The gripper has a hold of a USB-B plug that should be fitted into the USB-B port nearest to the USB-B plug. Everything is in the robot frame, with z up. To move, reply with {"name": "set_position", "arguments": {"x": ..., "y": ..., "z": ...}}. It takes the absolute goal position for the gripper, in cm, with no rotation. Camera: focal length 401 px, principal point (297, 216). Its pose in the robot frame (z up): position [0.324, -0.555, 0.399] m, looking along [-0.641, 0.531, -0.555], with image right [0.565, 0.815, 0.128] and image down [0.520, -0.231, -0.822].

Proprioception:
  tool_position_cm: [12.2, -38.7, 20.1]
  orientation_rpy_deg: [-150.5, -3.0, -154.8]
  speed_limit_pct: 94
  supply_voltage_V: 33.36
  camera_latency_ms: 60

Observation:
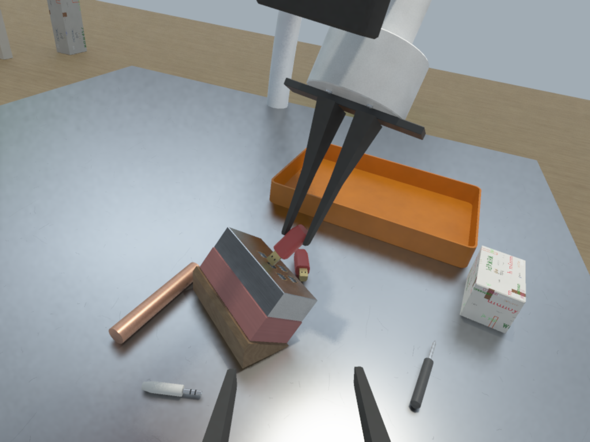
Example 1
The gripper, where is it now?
[12.2, -38.7, 20.1]
